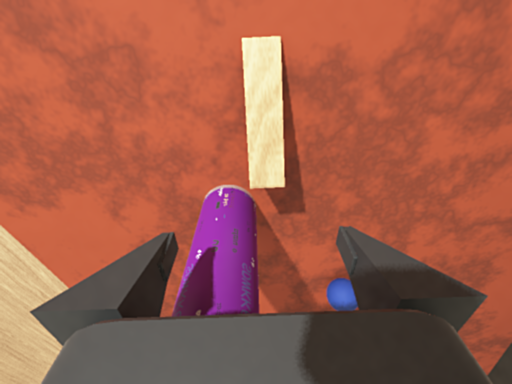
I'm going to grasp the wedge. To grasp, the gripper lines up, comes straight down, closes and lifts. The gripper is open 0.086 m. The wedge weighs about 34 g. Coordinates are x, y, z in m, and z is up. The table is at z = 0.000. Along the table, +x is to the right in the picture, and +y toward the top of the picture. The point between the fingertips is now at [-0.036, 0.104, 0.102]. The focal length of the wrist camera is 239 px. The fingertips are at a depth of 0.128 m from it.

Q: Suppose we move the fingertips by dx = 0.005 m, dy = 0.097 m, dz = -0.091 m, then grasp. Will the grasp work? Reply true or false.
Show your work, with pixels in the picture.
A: Open fingertips: [194, 25] and [330, 21]
Their height above the table: 0.011 m
Way in: clear.
Between the pads: nothing. They close 0.021 m to the side of it.
Answer: false
